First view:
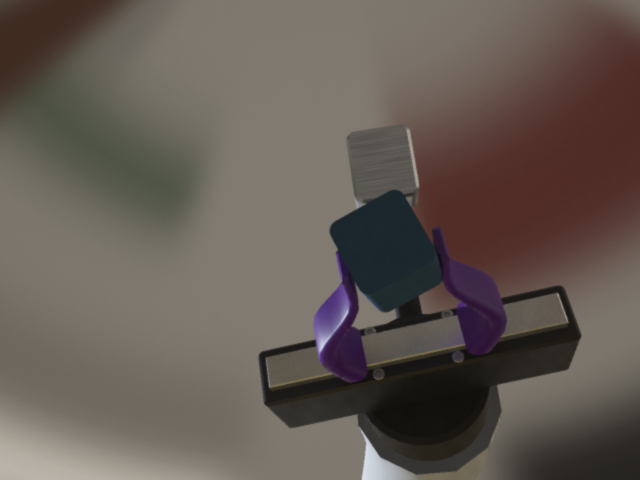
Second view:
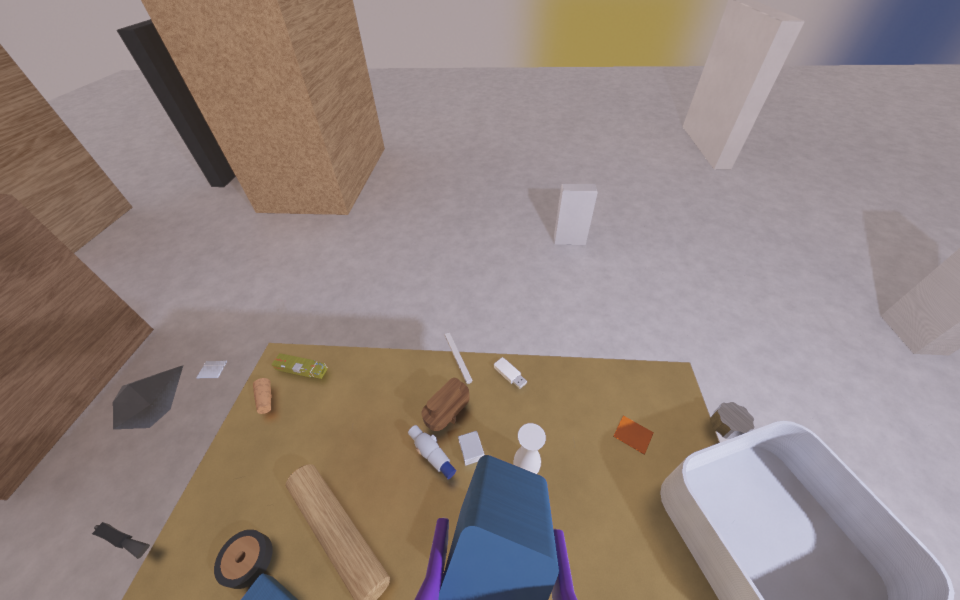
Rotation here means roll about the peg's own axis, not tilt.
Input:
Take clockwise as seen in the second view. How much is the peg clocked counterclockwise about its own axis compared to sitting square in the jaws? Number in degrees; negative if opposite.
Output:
-15
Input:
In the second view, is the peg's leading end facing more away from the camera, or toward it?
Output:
Away
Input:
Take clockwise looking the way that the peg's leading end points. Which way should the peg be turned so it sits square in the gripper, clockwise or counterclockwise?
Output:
Counterclockwise
